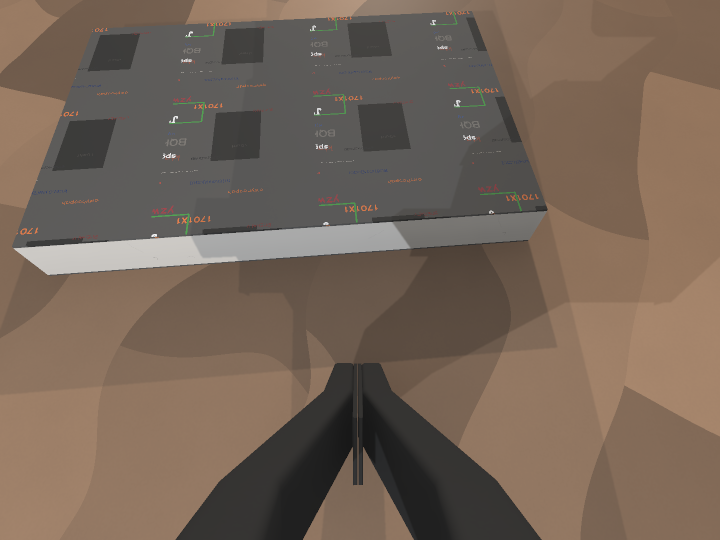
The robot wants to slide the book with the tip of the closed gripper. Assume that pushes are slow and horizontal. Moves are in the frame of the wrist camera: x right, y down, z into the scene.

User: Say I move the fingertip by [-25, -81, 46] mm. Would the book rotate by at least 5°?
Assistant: No.
